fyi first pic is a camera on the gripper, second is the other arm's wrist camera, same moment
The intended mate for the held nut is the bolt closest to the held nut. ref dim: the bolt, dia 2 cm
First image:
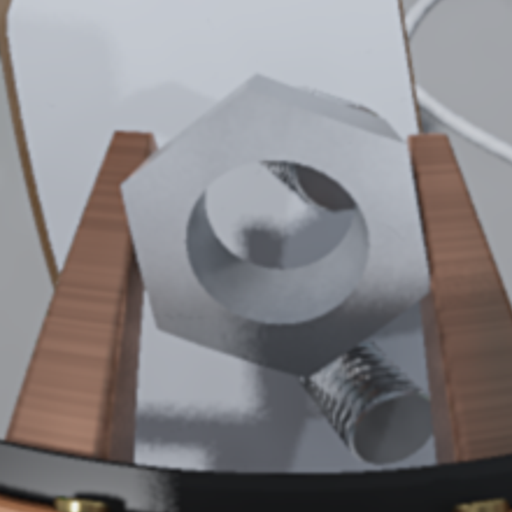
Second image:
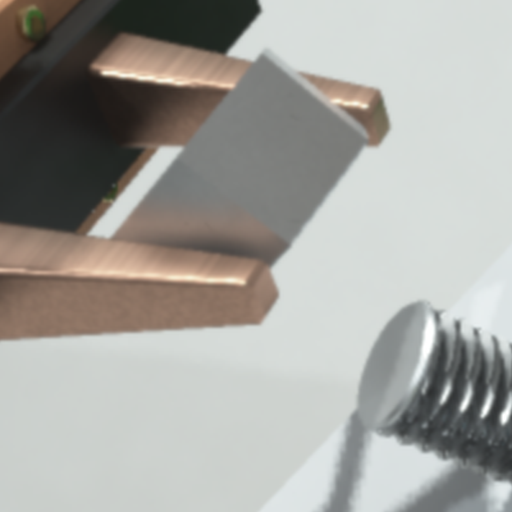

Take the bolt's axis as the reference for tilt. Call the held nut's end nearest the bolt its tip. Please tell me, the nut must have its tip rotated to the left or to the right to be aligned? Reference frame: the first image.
To the left.
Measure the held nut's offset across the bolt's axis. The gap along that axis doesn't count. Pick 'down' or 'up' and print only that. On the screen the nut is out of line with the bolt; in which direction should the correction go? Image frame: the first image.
up
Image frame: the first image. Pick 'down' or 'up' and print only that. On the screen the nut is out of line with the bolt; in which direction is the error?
down
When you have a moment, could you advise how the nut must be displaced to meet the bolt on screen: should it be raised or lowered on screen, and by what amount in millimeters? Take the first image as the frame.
Raised, 1.2 mm
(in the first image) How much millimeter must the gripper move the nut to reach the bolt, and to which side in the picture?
16.4 mm to the right
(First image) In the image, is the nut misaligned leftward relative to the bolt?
Yes
